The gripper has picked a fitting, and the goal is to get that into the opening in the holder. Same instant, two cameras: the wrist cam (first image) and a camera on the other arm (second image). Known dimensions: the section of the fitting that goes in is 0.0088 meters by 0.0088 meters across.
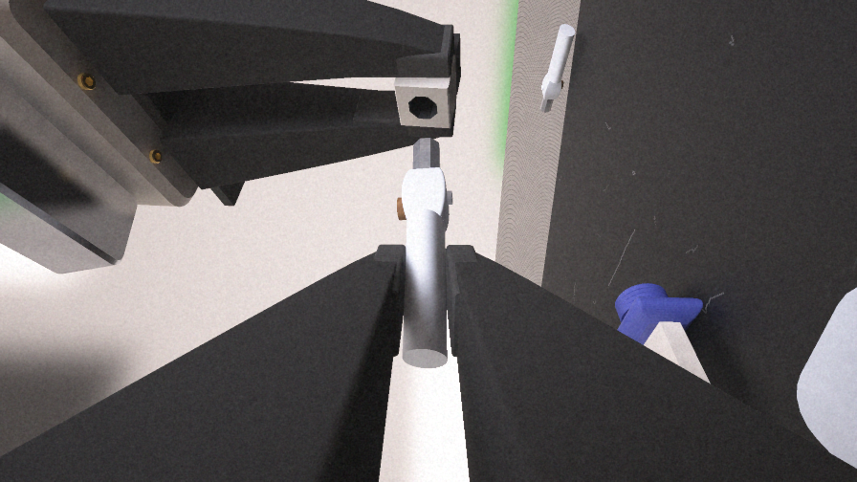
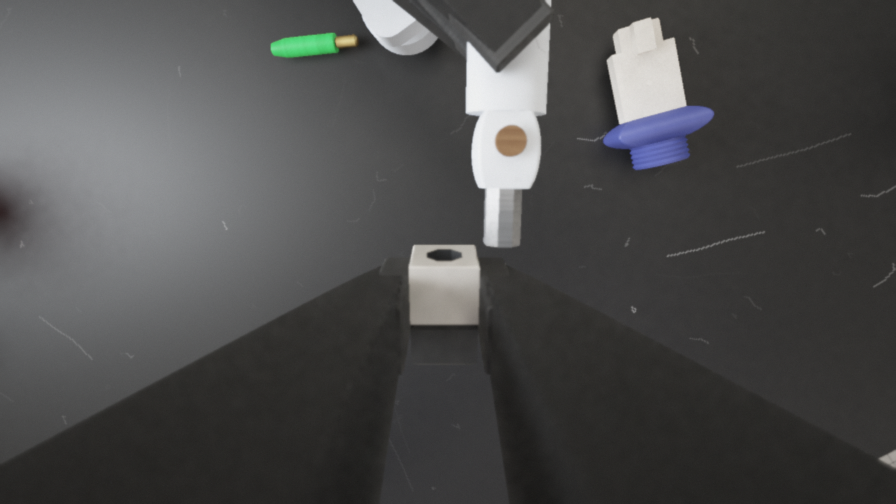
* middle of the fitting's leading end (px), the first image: [426, 146]
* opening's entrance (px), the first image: [423, 108]
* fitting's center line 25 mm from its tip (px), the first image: [426, 205]
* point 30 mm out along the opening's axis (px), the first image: [404, 181]
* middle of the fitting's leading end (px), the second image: [501, 244]
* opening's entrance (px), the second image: [444, 255]
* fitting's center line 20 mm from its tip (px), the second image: [504, 166]
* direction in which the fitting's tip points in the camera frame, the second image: [-0.01, 0.99, 0.15]
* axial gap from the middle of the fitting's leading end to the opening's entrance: 2.6 mm
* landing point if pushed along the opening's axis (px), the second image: [501, 254]
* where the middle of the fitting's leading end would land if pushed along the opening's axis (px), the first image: [428, 140]

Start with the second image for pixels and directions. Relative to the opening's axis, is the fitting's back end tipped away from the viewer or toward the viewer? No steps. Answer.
away

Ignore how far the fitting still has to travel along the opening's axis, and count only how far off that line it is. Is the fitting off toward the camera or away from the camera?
away from the camera

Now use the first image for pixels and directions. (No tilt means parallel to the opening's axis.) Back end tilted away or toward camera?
toward

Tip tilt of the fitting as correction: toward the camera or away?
As correction, the tip should be tilted 2° toward the camera.
